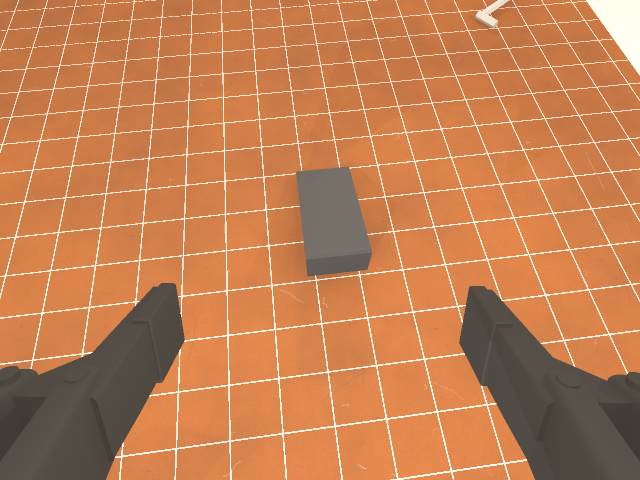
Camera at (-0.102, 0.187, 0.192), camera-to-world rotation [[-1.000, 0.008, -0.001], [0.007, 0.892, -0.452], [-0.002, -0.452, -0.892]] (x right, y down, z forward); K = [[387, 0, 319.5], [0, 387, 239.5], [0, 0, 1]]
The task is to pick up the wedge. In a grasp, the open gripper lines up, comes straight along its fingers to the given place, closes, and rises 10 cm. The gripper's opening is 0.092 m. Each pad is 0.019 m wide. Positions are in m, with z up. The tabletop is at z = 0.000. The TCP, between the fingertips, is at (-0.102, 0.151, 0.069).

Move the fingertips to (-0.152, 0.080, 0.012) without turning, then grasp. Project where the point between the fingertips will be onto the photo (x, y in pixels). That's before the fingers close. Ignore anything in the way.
(412, 213)

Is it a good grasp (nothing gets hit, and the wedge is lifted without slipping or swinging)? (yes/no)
no

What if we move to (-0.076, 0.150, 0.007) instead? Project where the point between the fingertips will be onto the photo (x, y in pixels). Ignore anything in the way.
(265, 347)

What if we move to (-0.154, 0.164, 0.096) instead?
(530, 329)
